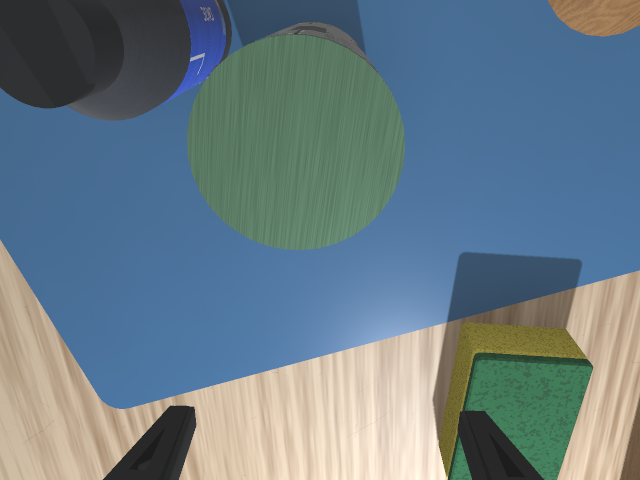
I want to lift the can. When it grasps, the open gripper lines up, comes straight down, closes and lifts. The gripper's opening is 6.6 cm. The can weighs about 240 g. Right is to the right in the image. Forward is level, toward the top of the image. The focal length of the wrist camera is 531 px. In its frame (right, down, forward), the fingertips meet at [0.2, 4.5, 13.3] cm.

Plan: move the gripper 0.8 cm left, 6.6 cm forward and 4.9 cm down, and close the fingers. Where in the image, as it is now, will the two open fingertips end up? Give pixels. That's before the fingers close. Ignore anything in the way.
[188, 116] and [418, 118]

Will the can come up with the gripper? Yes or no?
Yes

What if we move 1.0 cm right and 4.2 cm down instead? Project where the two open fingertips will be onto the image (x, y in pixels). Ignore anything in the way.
[257, 325] and [461, 328]

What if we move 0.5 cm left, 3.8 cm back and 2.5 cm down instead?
[207, 452] and [412, 456]

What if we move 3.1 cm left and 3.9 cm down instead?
[129, 328] and [334, 331]

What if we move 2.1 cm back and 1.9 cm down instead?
[217, 425] and [437, 429]

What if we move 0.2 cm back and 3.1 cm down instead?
[219, 349] and [435, 353]

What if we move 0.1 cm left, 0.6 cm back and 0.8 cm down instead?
[199, 413] and [444, 417]

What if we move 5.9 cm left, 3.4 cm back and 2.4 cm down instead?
[39, 443] and [244, 447]
